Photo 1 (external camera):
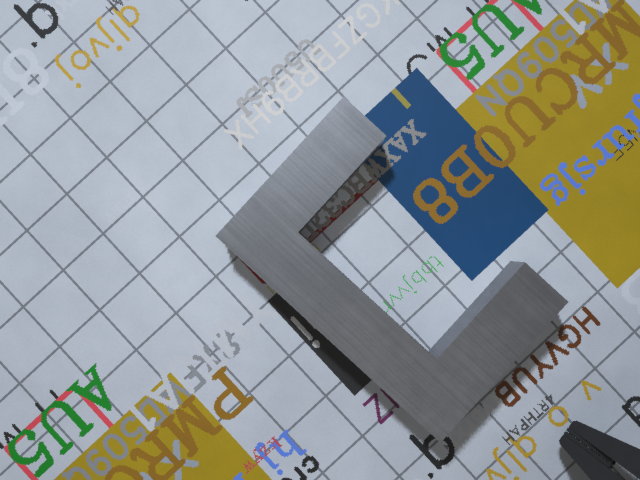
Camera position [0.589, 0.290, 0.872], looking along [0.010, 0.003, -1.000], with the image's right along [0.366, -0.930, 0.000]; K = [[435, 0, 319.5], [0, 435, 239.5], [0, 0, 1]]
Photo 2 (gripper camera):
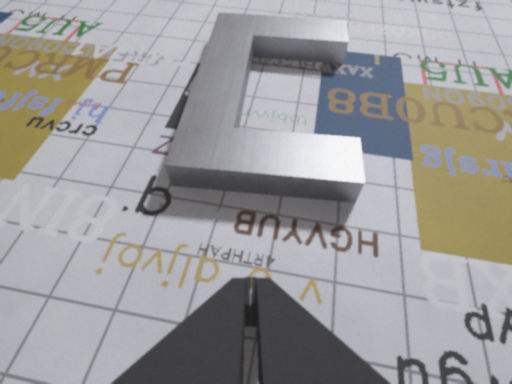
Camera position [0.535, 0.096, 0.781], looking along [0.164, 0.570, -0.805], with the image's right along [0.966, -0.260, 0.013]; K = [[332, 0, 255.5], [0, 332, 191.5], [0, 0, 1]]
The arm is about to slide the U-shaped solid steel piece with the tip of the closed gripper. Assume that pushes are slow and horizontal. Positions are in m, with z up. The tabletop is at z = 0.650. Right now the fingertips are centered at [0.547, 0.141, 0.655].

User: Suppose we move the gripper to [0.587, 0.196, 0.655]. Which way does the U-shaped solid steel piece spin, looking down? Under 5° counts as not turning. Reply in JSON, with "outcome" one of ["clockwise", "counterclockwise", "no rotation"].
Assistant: {"outcome": "counterclockwise"}

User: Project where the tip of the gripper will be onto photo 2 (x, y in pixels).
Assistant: [301, 163]

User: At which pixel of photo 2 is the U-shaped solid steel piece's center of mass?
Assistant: [256, 87]

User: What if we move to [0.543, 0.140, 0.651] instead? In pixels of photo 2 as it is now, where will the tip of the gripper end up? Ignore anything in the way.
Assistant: [242, 295]
